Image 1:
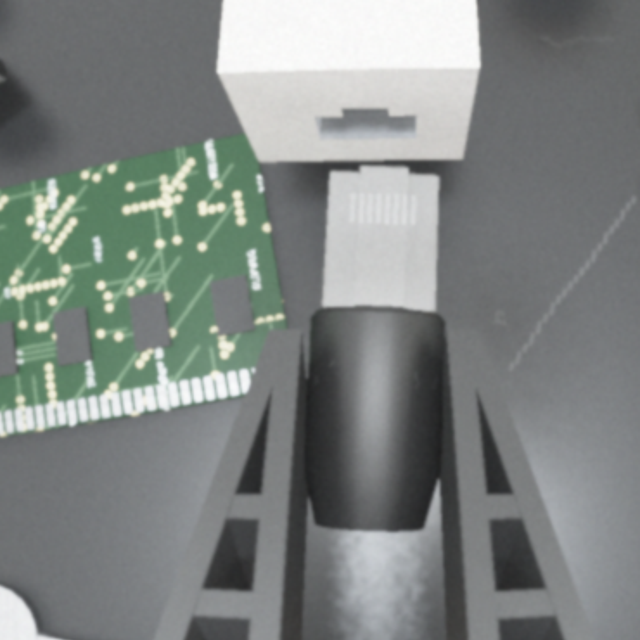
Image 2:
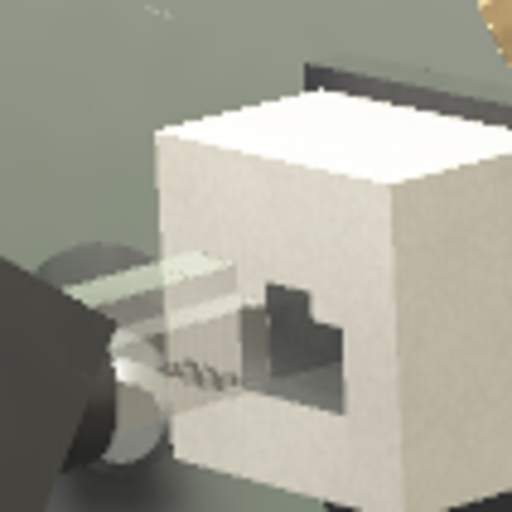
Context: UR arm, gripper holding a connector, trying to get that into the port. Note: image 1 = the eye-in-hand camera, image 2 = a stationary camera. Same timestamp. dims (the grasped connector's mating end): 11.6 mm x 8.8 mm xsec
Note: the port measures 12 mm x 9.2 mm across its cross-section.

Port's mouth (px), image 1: (367, 127)
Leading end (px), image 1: (384, 181)
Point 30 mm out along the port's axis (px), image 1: (366, 379)
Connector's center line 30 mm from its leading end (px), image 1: (372, 455)
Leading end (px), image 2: (222, 327)
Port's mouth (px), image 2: (291, 358)
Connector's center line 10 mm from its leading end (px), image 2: (117, 358)
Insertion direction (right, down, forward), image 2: [0.75, -0.27, 0.60]
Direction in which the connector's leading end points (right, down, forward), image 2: [0.78, -0.29, 0.56]
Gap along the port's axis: 8.6 mm
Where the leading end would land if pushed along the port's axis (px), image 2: (307, 303)
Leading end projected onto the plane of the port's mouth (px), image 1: (383, 111)
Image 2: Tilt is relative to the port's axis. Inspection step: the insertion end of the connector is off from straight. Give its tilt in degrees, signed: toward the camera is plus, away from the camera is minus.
3°
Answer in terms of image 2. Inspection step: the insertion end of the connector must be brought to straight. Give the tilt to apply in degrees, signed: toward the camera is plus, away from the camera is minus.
-3°
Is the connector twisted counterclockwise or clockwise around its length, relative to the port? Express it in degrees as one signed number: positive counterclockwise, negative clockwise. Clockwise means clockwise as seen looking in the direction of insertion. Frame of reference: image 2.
-2
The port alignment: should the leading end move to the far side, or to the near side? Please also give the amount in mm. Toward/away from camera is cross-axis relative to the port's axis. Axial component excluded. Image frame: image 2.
Far side, 3.6 mm
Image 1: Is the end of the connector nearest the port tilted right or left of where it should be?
right
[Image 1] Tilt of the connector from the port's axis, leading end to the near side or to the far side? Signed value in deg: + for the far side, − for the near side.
-2
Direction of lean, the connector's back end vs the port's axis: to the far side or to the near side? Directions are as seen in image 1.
Far side
